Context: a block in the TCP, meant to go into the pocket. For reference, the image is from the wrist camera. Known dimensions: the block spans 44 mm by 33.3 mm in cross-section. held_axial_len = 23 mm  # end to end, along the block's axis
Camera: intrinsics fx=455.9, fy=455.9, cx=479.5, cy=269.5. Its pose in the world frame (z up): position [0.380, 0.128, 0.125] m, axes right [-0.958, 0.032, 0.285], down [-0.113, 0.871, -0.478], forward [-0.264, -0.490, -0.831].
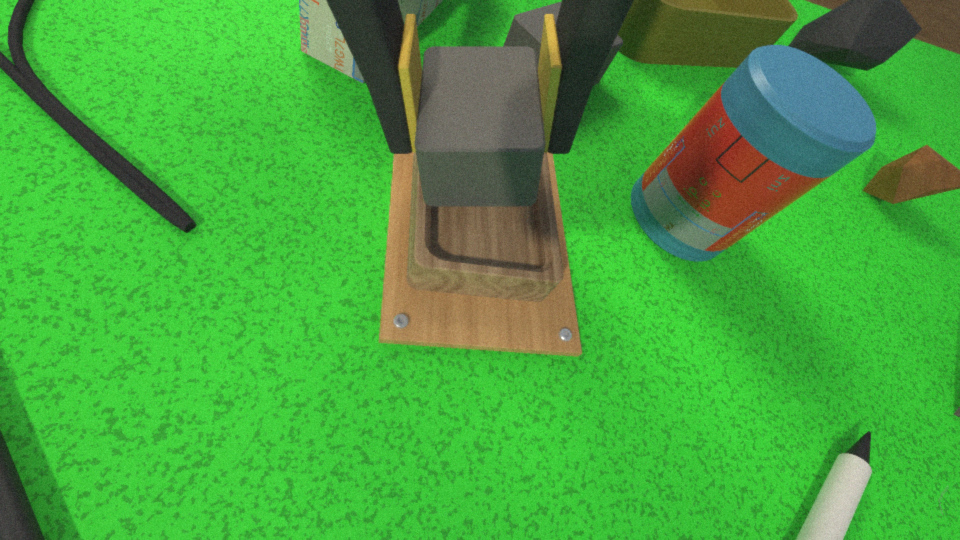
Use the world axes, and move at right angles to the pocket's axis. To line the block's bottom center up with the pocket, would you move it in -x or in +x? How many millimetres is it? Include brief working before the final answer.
Move right ≈ 8.3 mm, along [-0.94, 0.35, 0.00]
Move away from the camera ≈ -10.3 mm, along [-0.35, -0.94, 0.00]
x: 8.3 × -0.94 + -10.3 × -0.35 = -4.2 mm
Answer: 4.2 mm -x
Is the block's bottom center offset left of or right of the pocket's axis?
Left
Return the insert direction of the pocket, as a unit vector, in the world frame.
[0.00, 0.00, -1.00]
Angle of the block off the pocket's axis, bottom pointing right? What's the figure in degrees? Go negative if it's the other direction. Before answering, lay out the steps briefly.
Bottom at (479, 153)
20 mm back along its center line: (479, 100)
If it were straight, that would be at (500, 104)
The difference has a component of 20.1 px left
At about 3.6 px/mm, that's 20.1 / 3.6 = 5.6 mm
Its upper end leans asin(5.6 / 20) = 16° that way, so its bottom points right
Answer: 16
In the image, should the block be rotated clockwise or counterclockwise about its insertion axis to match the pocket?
counterclockwise
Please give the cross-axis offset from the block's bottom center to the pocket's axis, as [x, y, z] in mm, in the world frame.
[-4.2, 12.5, 0.0]
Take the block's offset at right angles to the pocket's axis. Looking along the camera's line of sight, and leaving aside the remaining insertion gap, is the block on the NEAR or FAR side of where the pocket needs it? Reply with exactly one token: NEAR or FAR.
FAR
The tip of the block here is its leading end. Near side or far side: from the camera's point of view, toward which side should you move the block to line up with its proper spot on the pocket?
Near side
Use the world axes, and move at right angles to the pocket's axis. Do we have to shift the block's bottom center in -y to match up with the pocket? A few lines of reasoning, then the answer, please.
Move right ≈ 8.3 mm, along [-0.94, 0.35, 0.00]
Move away from the camera ≈ -10.3 mm, along [-0.35, -0.94, 0.00]
y: 8.3 × 0.35 + -10.3 × -0.94 = 12.6 mm
Answer: No
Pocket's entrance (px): (489, 196)
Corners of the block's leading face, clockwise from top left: (433, 108), (526, 108), (534, 206), (425, 206)
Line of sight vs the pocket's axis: 42 degrees
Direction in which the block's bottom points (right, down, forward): [0.00, 0.52, 0.85]
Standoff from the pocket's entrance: 5.2 mm
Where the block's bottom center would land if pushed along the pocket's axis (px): (475, 164)
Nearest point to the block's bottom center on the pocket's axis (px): (494, 186)
